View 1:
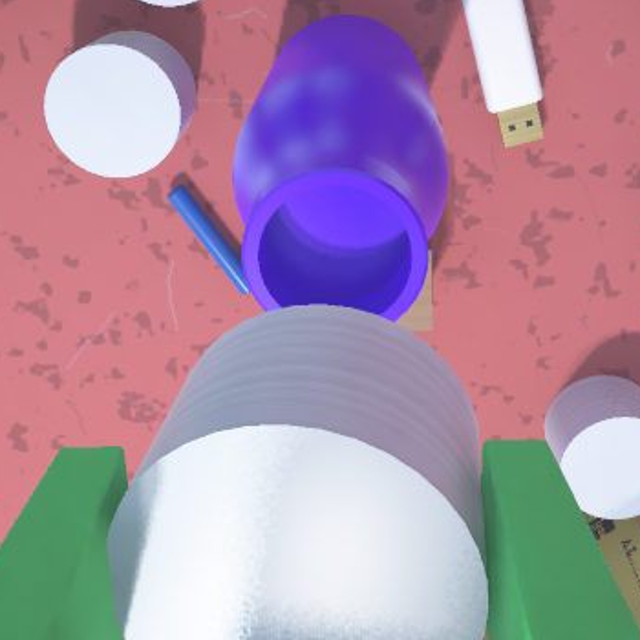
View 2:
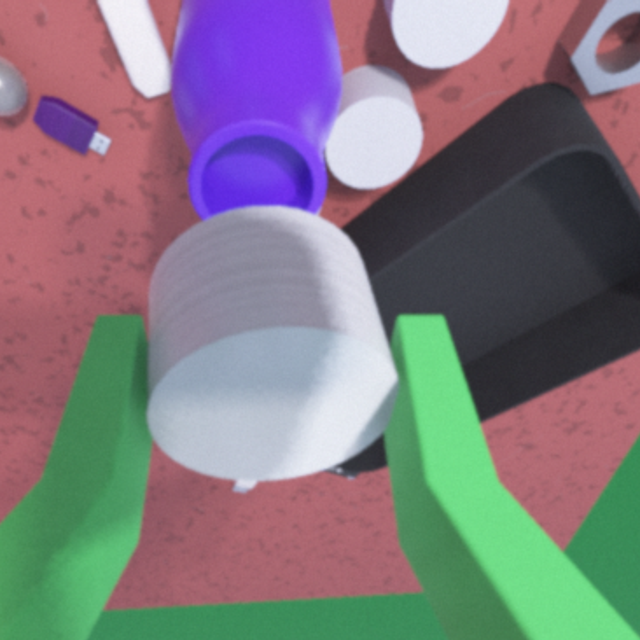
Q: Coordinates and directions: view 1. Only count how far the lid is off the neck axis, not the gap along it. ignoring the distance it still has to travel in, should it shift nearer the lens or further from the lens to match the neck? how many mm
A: nearer the lens, 7 mm
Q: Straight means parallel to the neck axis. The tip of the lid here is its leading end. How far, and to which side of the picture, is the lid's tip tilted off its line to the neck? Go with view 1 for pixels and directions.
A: 5° to the right
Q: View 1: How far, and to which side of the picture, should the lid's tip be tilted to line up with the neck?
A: 5° to the left
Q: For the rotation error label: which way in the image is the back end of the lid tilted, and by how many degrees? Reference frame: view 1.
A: Left, 5°
